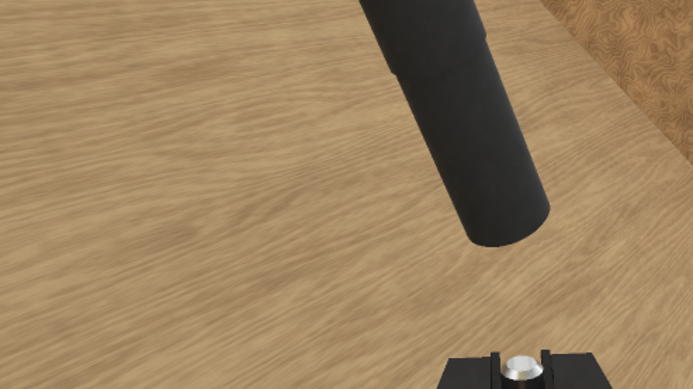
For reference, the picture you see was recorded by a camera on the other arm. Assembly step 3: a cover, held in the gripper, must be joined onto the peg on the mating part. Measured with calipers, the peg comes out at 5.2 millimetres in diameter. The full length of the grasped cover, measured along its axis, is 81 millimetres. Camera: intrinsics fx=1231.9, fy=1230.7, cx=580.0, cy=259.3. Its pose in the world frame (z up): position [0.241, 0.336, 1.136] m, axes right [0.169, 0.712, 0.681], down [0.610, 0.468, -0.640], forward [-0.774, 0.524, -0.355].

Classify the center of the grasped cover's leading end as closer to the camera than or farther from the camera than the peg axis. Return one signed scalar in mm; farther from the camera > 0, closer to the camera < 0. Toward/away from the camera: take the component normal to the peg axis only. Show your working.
Leading end at (508, 220), peg at (521, 363)
Gap along the axis ≈ 18.4 mm
Pushed straight on, it lands at (513, 361)
Its miss has a component of 2.4 px farther from the camera
Scale that way ≈ 4.25 px/mm
Offset = 2.4 / 4.25 = 0.6 mm
Answer: 0.6
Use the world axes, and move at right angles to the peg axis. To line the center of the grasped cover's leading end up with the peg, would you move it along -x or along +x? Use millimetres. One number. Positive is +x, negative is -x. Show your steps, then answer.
Move right ≈ 1.0 mm, along [0.11, 0.72, 0.68]
Move farther from the camera ≈ -0.6 mm, along [-0.97, 0.22, -0.08]
x: 1.0 × 0.11 + -0.6 × -0.97 = 0.7 mm
Answer: 0.7
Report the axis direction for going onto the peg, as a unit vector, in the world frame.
[0.21, 0.65, -0.73]
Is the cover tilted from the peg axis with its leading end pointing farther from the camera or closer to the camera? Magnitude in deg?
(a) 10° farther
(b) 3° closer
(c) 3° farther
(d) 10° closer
a
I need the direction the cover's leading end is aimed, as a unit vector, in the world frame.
[0.07, 0.87, -0.49]
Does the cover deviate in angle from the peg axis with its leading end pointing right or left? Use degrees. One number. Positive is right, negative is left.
17
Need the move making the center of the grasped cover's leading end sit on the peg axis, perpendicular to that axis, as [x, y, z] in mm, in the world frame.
[0.6, 0.6, 0.7]
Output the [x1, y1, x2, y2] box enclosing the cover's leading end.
[467, 194, 550, 248]
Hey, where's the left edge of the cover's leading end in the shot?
(467, 232)
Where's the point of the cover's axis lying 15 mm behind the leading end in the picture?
(463, 110)
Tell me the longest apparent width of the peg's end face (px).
30
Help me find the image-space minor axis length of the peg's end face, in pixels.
15
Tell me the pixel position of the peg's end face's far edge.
(521, 355)
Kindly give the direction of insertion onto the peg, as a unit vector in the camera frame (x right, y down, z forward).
[0.00, 0.90, 0.44]
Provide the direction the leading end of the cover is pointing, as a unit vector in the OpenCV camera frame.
[0.29, 0.76, 0.57]
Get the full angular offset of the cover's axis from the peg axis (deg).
20
